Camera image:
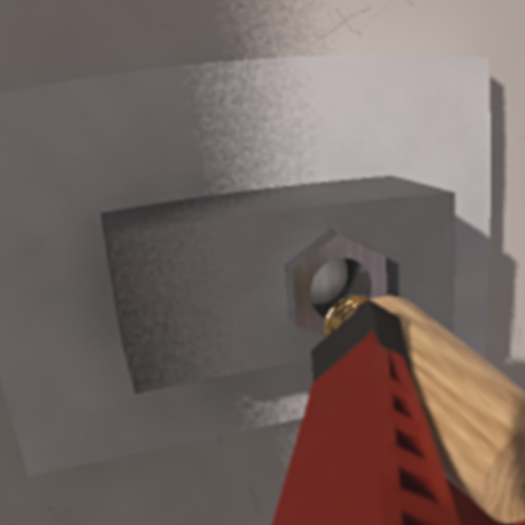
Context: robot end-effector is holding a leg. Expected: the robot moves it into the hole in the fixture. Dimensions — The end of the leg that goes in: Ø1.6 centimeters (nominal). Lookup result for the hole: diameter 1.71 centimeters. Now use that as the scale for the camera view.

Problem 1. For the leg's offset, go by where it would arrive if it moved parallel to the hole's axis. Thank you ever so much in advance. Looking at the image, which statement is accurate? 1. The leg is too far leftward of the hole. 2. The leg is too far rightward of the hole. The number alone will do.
1
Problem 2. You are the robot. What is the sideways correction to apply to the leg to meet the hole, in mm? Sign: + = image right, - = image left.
+3 mm
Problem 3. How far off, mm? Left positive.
3 mm
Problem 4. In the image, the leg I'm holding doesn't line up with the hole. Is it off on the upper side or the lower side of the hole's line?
lower
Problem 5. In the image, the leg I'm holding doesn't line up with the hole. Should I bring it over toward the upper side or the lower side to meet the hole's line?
upper
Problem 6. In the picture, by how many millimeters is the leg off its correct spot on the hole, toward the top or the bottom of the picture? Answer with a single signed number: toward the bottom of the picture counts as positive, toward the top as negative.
+5 mm
